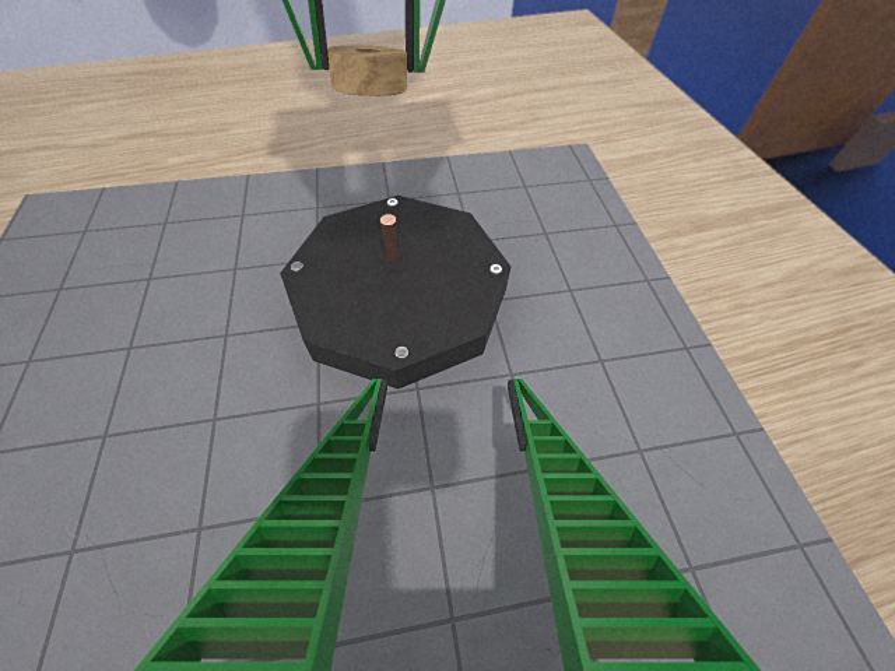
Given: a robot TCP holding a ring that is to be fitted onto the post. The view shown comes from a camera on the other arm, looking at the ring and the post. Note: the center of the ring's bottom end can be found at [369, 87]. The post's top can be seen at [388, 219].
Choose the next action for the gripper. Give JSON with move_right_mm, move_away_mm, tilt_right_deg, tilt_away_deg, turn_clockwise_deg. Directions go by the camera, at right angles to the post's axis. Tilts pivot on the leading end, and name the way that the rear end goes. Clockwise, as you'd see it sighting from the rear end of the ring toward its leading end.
{"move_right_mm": 0.3, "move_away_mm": 10.7, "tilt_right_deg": -5, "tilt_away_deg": -15, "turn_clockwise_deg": 0}
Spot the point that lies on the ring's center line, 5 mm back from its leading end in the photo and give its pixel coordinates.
[368, 68]
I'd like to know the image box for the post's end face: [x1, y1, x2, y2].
[380, 214, 395, 225]
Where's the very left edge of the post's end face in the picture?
[380, 220]
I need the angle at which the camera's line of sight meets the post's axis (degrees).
49
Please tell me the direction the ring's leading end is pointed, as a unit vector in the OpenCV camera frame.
[-0.06, 0.76, 0.65]
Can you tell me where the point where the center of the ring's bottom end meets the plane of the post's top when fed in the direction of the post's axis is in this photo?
[389, 236]
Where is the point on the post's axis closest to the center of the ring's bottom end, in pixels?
[368, 71]
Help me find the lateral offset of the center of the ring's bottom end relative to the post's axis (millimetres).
10.7
